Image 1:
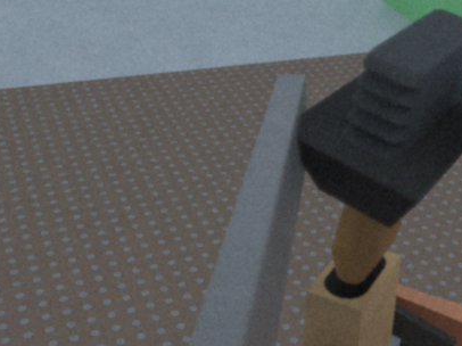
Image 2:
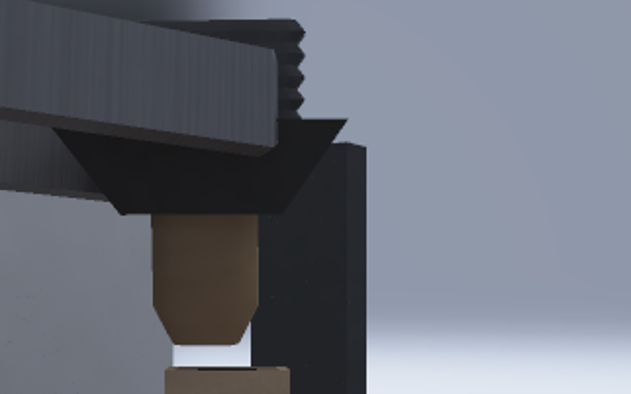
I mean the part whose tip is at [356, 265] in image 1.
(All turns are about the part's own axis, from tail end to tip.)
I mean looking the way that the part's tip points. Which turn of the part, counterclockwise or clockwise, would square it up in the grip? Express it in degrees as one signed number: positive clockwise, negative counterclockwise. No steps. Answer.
-27.8

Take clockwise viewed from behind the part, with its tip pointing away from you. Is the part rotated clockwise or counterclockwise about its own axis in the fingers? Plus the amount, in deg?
clockwise, 27.8°

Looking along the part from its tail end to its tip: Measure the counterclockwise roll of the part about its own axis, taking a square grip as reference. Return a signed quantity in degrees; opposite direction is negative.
-27.8

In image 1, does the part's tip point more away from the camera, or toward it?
away

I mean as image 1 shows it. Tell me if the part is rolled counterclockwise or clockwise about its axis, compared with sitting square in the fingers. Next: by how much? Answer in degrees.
clockwise, 27.8°
